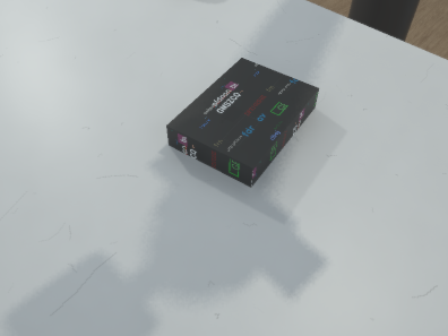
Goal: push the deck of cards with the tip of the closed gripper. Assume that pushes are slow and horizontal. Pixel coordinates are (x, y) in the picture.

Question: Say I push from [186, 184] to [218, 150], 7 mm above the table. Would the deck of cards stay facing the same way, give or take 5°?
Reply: Yes
